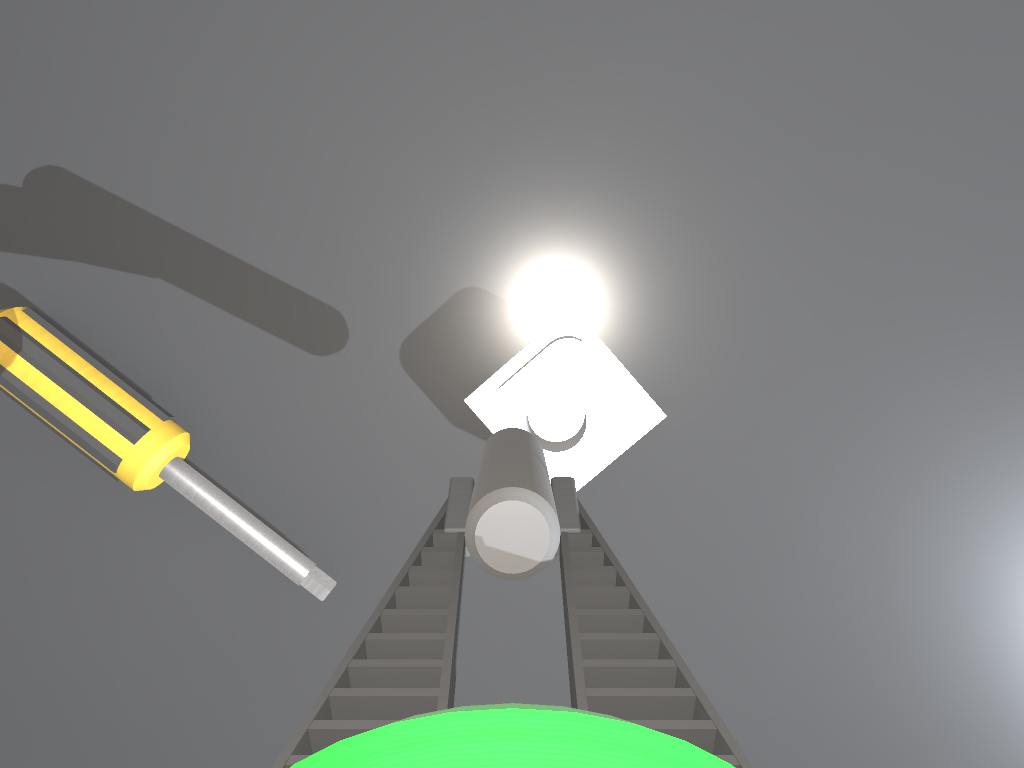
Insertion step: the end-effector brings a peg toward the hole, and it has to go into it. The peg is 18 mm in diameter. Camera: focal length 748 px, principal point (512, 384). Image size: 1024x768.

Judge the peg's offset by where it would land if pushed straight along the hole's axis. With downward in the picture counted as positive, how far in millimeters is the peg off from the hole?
+6.2 mm
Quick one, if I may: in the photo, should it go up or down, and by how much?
Up, 6.2 mm
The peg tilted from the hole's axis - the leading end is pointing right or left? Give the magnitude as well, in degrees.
3.3 deg left
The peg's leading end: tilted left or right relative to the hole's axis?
left
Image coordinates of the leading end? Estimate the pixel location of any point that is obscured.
(512, 457)
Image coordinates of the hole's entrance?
(556, 421)
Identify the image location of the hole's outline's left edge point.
(525, 421)
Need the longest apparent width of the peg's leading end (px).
49
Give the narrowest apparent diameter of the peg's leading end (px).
48
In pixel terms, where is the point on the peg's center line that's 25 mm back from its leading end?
(512, 477)
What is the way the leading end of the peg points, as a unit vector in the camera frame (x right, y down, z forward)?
[0.00, -0.10, 0.99]
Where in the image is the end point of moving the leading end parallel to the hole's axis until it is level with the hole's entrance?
(517, 440)
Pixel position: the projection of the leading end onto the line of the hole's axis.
(555, 436)
